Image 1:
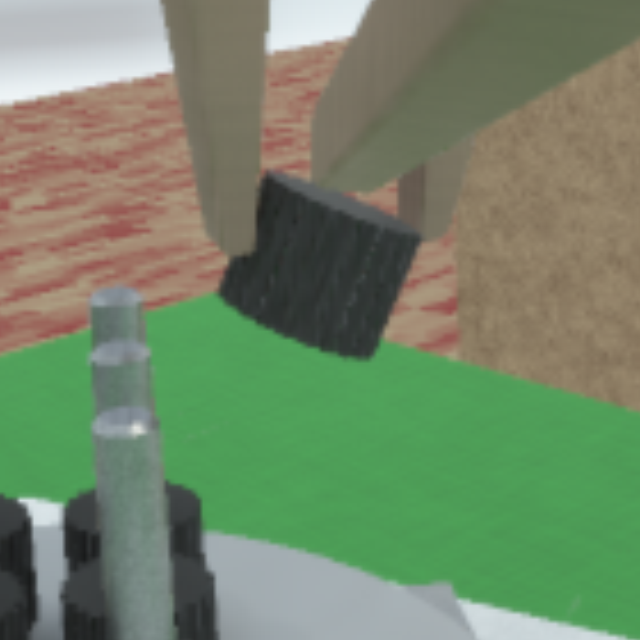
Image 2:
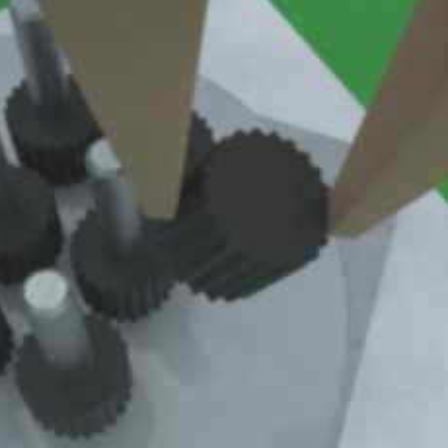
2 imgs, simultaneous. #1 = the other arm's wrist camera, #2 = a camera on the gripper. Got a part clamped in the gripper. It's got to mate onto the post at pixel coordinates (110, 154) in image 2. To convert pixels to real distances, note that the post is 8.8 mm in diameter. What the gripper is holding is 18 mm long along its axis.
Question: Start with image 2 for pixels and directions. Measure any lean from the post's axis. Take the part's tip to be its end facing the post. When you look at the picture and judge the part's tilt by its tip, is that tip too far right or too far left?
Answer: The tip is too far left.

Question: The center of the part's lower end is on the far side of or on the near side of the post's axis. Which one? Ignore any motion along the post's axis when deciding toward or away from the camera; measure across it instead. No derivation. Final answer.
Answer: Near side

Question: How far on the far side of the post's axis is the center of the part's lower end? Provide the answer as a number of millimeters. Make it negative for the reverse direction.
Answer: -20.2

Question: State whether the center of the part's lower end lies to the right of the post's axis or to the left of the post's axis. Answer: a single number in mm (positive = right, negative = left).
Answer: +17.7

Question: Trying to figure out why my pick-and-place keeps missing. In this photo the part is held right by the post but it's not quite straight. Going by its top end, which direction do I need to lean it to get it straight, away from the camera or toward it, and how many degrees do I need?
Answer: Away from the camera, 7°

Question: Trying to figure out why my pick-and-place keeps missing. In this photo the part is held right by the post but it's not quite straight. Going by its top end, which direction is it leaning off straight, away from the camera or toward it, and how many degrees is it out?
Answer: Toward the camera, 7°
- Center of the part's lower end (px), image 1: (294, 324)
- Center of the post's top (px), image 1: (119, 347)
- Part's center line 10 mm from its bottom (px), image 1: (322, 256)
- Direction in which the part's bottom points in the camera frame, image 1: [-0.36, 0.92, 0.12]
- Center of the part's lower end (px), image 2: (216, 236)
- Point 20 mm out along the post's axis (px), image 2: (100, 86)
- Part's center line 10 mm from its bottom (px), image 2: (245, 215)
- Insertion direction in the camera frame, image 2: [-0.10, 0.48, 0.87]
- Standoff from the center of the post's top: 5.3 mm
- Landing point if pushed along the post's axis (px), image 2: (215, 250)
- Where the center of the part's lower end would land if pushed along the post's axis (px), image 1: (296, 361)

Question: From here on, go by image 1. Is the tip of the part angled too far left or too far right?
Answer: Too far left

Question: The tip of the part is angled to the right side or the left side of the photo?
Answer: It is angled to the left side.

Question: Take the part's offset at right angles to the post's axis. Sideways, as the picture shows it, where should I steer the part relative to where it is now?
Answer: Further left
